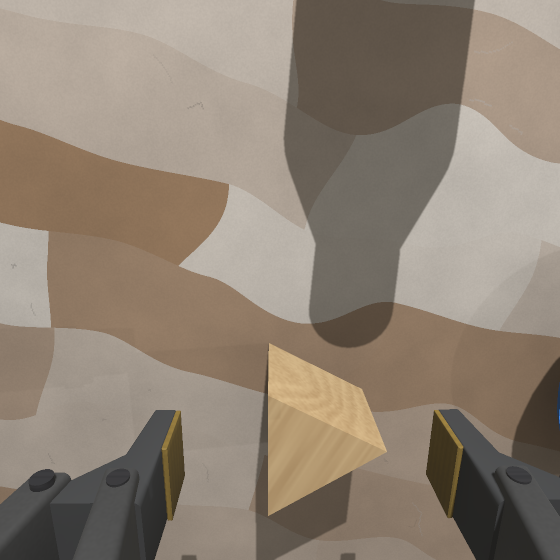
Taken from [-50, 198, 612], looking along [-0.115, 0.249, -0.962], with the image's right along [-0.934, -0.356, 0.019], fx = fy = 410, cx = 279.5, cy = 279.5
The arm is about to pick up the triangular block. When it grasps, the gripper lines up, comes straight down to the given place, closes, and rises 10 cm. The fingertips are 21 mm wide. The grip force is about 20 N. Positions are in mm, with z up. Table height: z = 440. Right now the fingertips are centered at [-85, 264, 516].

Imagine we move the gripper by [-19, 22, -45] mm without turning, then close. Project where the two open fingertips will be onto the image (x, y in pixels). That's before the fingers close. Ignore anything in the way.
[237, 427] and [406, 426]

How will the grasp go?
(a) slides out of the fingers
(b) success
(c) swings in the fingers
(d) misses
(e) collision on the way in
b

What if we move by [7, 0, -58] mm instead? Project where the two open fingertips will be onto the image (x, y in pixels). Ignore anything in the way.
[197, 344] and [362, 344]

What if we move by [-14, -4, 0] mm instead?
[236, 445] and [481, 444]

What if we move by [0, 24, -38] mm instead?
[184, 429] and [364, 429]

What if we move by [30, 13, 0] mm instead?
[64, 448] and [312, 447]

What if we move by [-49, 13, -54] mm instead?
[312, 417] and [472, 416]

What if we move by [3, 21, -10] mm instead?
[159, 474] and [377, 473]

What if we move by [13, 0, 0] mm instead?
[135, 429] and [385, 428]

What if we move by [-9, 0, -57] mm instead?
[233, 359] and [398, 359]
